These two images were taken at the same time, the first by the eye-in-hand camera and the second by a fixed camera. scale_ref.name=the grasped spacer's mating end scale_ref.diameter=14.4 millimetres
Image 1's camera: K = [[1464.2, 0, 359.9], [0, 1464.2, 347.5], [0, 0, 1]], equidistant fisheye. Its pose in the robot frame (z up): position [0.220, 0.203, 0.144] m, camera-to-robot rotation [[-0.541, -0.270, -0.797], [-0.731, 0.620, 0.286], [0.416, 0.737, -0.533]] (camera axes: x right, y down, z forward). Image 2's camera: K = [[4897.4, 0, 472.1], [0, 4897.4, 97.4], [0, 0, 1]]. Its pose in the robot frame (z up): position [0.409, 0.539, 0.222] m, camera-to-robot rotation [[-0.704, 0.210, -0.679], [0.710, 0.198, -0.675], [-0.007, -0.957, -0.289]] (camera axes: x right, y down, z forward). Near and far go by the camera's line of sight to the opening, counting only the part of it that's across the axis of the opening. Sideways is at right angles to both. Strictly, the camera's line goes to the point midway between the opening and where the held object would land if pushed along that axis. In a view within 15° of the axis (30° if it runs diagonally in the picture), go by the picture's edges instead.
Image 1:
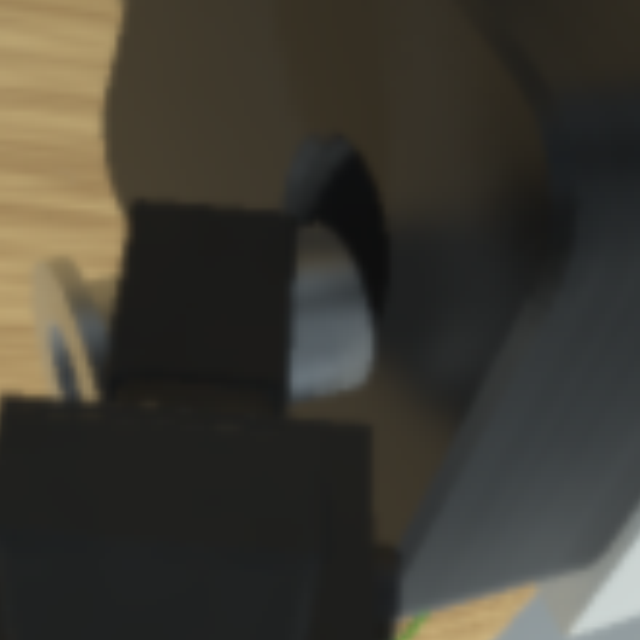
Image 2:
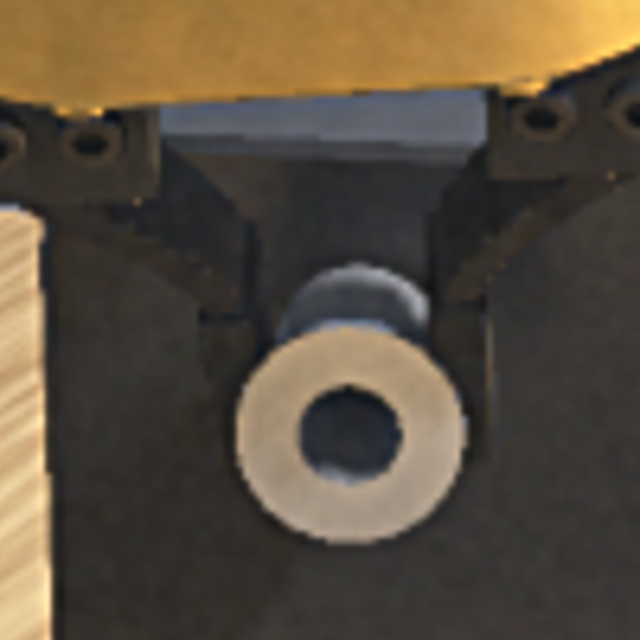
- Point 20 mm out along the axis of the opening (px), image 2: (327, 489)
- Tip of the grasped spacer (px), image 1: (333, 306)
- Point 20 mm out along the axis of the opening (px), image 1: (126, 266)
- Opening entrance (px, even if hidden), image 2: (368, 410)
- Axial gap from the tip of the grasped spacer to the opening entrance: 3.6 mm
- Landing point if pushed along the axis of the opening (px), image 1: (369, 301)
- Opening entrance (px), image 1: (332, 240)
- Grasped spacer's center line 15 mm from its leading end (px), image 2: (353, 398)
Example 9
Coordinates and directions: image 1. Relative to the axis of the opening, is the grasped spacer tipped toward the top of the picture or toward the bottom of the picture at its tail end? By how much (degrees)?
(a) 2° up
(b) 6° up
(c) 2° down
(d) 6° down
d
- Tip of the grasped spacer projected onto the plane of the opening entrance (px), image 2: (365, 329)
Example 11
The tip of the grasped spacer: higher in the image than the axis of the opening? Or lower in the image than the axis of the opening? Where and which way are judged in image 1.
Lower
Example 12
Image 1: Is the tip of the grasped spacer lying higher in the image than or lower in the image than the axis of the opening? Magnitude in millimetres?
5.8 mm lower
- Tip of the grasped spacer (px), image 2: (358, 342)
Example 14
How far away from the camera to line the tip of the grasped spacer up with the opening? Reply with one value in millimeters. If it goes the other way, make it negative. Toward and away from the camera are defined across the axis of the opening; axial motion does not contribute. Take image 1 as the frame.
5.3
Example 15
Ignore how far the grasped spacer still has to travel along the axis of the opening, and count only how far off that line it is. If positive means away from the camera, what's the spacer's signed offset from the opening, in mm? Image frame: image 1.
-5.3 mm
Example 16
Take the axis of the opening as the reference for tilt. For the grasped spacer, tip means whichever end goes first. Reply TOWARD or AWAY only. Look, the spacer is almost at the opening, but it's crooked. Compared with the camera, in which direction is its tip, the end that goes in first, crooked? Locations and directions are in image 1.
TOWARD
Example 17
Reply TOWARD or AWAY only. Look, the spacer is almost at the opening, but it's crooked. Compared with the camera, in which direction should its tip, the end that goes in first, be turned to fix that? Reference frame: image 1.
AWAY
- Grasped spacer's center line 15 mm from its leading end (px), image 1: (171, 348)
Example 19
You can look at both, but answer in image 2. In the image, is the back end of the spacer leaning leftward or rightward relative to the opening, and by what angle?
Rightward, 7°
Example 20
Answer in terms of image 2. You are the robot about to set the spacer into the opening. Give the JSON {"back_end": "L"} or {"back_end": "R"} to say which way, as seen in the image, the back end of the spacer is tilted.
{"back_end": "R"}
